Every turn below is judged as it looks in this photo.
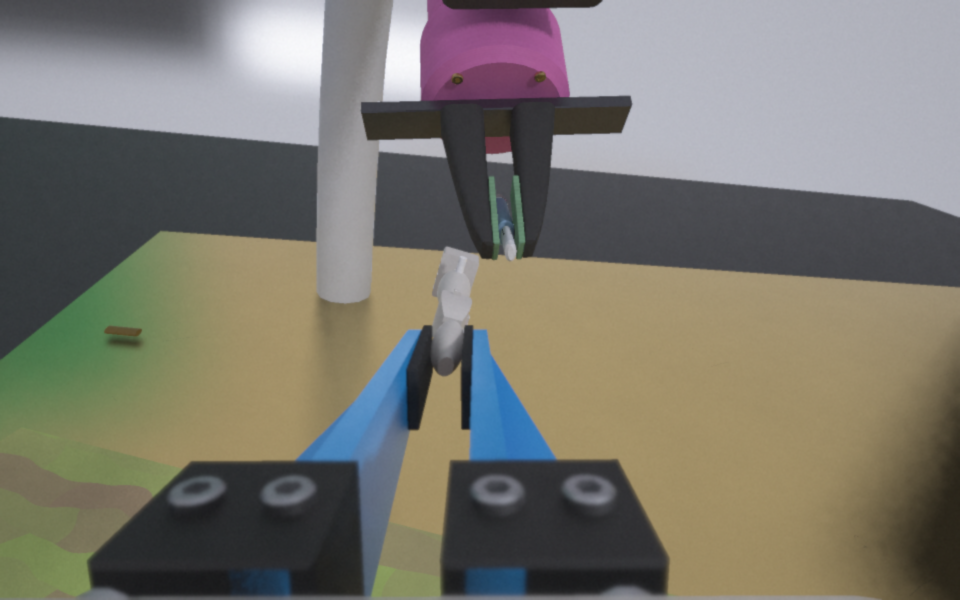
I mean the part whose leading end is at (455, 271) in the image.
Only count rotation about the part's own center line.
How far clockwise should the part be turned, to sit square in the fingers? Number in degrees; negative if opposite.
-17.1
